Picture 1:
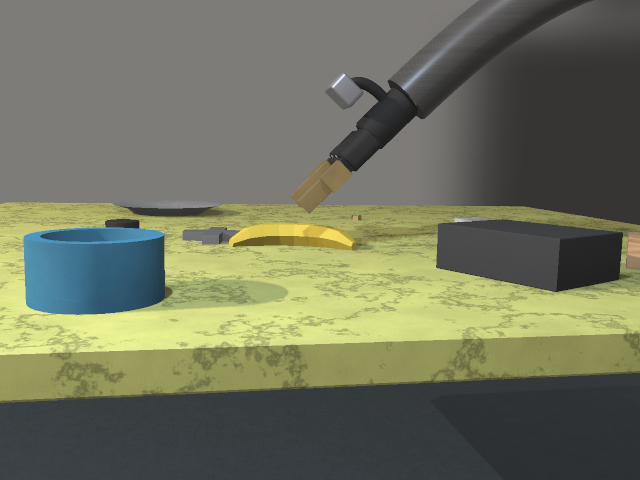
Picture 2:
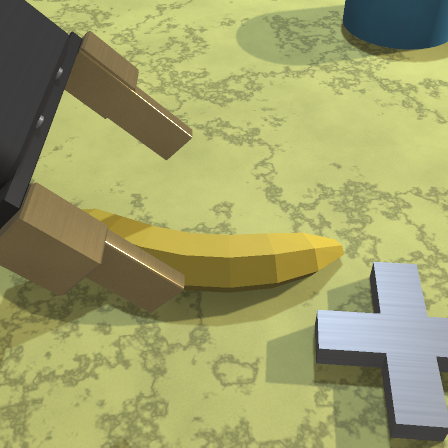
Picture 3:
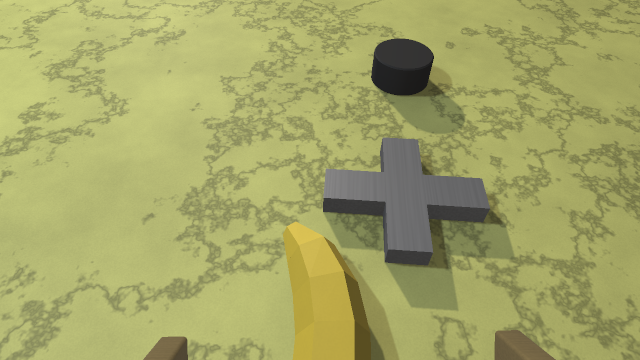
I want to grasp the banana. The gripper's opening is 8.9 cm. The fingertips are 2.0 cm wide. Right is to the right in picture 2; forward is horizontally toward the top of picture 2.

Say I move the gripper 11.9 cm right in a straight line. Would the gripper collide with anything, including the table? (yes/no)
no
